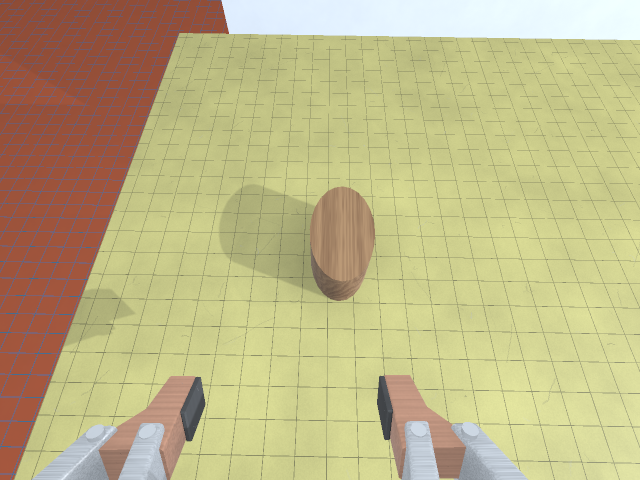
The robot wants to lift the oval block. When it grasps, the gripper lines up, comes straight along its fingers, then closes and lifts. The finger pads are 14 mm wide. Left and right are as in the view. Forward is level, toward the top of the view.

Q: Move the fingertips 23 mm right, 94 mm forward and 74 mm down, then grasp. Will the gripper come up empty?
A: No

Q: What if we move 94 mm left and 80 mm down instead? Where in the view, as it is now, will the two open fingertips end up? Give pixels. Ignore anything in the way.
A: (84, 399) and (194, 398)

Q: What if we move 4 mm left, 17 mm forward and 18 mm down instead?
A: (214, 351) and (359, 351)

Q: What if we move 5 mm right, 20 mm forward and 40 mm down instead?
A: (245, 351) and (372, 350)

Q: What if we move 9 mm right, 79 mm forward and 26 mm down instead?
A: (259, 236) and (375, 235)
